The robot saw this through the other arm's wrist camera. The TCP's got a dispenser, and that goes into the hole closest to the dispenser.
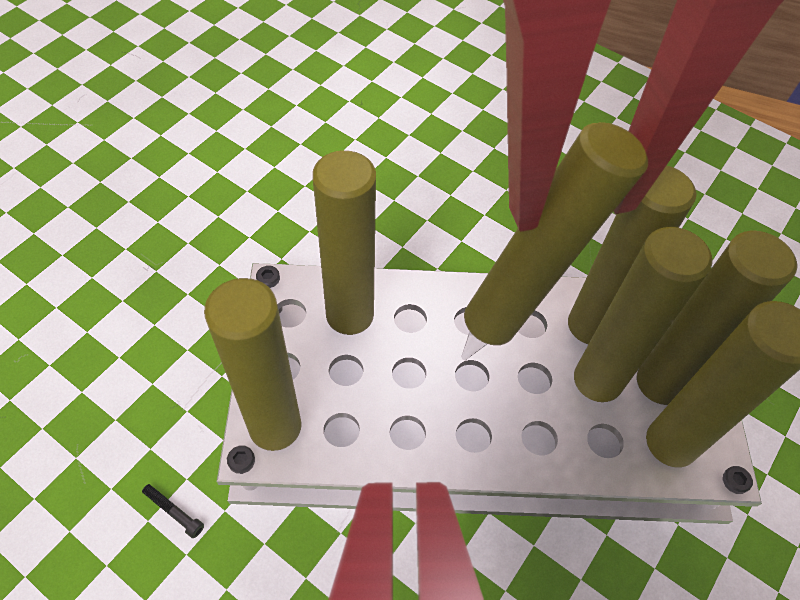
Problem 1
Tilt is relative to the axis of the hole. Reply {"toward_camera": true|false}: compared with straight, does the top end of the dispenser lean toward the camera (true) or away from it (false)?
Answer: {"toward_camera": false}
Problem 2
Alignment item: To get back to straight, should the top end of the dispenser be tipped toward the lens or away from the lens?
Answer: The top end should be tipped 8° toward the lens.
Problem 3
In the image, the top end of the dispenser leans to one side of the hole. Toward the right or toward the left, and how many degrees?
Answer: Toward the right, 13°
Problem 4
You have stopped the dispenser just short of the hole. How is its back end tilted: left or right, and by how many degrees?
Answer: Right, 13°
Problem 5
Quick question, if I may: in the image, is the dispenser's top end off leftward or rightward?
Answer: It is off 13° rightward.
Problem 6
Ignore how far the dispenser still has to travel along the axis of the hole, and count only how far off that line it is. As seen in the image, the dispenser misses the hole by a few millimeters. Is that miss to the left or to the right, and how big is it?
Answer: To the left, 3.3 mm
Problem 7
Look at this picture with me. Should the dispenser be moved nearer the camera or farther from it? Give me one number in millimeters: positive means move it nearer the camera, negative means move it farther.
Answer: +0.8 mm
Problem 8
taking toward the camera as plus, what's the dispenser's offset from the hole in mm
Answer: -0.8 mm
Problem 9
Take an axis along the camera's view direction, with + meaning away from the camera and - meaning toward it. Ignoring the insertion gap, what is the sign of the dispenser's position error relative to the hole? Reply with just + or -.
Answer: +
